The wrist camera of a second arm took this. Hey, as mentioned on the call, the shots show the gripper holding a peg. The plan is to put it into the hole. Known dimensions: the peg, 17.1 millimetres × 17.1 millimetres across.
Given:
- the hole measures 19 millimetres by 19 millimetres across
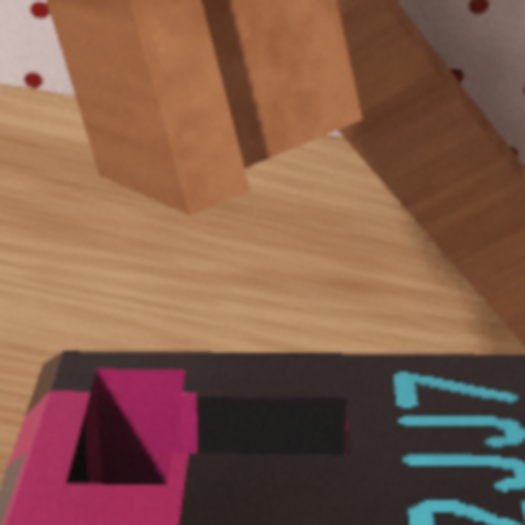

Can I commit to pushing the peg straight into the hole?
No. Swing the peg's tail end 14° right, pivoting on its leading end. Turn it 29° clockwise, as seen from its tail end. Move the peg 2.1 mm left and 16.2 mm to the near side. Then slide it straight in.

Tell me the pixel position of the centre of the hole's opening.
(214, 424)

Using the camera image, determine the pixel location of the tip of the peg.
(241, 153)

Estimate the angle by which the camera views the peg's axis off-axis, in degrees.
74

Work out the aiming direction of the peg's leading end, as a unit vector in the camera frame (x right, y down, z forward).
[0.26, 0.82, 0.50]

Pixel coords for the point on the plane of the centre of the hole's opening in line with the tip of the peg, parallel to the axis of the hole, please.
(242, 336)
